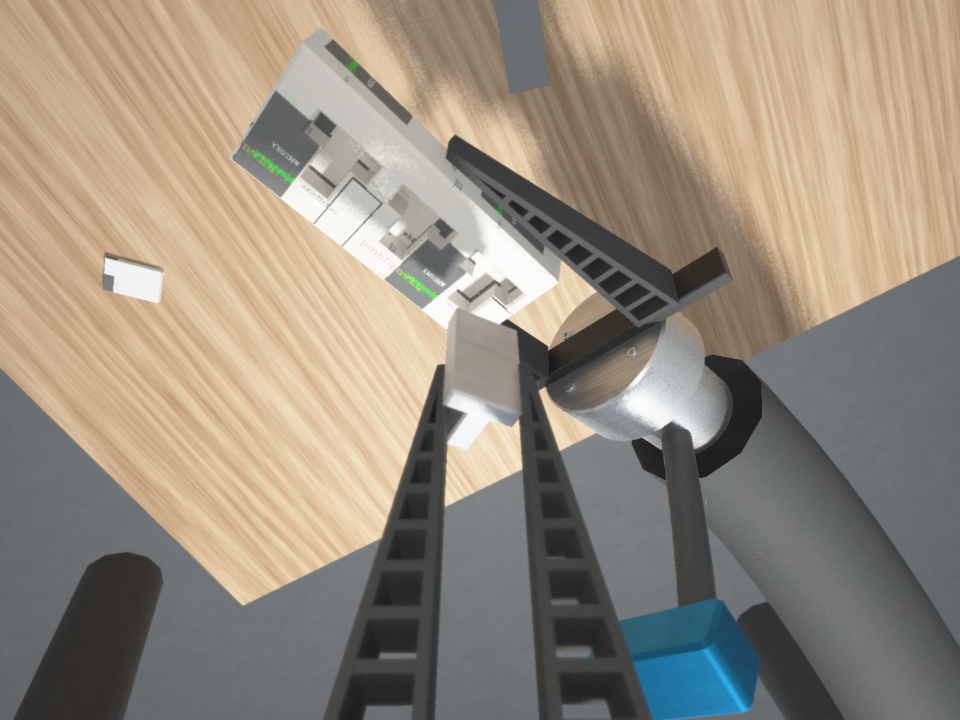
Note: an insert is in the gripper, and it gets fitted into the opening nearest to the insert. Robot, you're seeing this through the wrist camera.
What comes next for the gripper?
Swing the insert's rear end 8° left and 4° away from the camera, pivoting on its leading end. Turn it 17° clockwise, as seen from its rear end. Shift the insert 2 mm left and 4 mm away from the camera. Then push it straight in.
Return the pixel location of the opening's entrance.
(477, 291)
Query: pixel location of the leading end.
(472, 340)
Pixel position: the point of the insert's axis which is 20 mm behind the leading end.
(472, 384)
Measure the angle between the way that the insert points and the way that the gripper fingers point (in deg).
0°
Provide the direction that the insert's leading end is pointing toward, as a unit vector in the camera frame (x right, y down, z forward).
[0.00, -0.67, 0.74]
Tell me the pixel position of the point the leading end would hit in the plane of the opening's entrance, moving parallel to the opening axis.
(486, 285)
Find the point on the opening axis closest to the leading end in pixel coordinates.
(463, 346)
